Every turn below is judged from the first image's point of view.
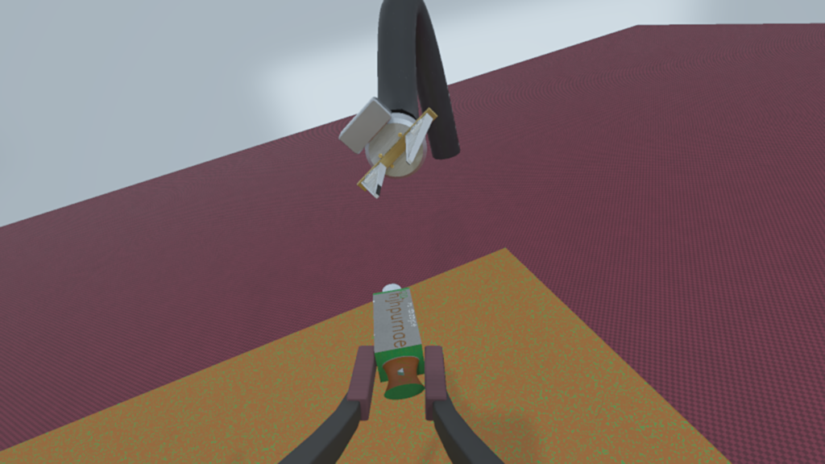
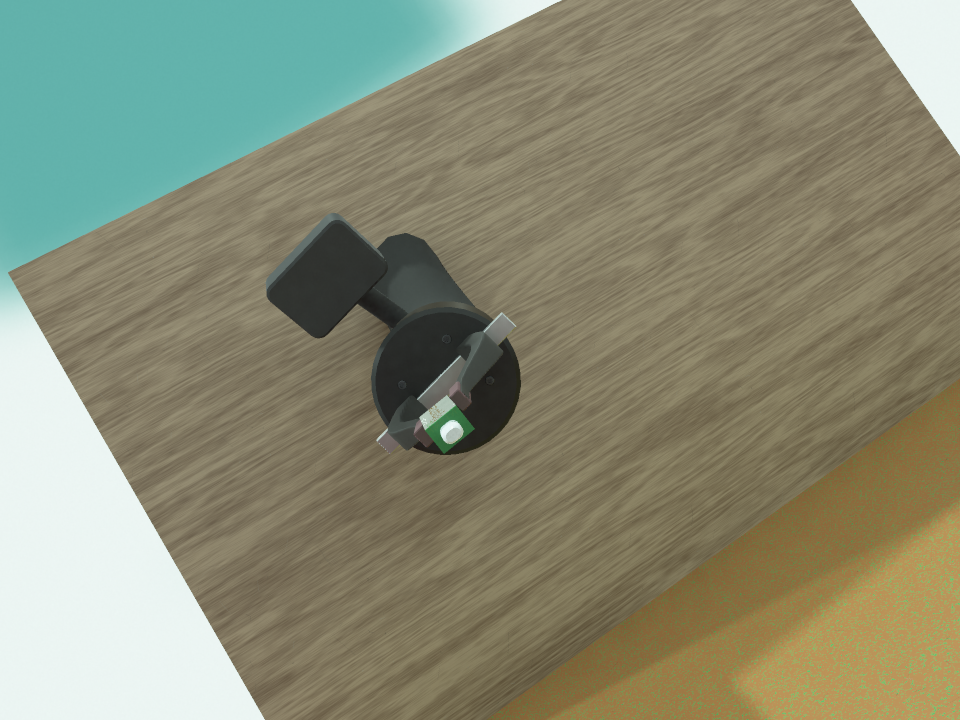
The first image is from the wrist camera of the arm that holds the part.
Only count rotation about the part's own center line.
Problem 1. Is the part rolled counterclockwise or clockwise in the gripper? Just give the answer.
counterclockwise
